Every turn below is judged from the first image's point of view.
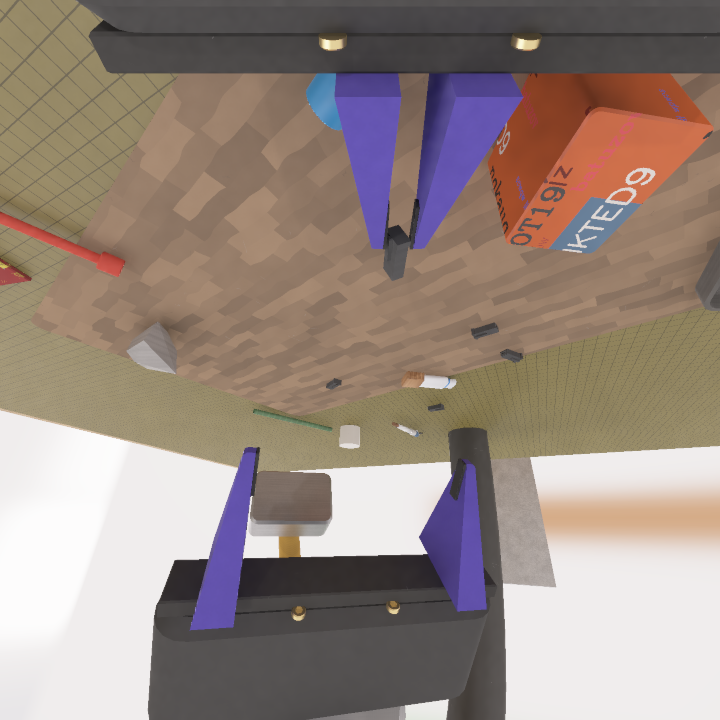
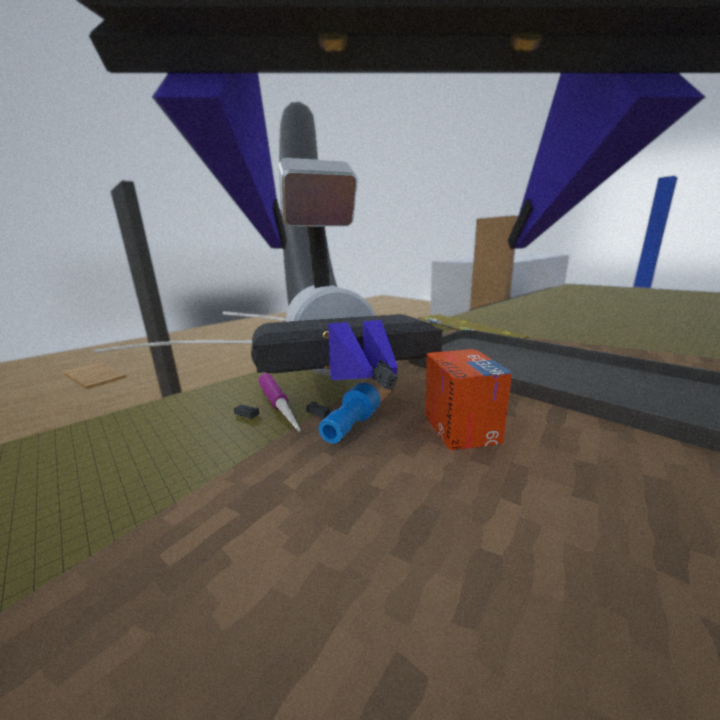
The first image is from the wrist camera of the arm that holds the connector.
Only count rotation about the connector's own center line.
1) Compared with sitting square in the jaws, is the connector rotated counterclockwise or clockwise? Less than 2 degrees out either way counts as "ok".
counterclockwise
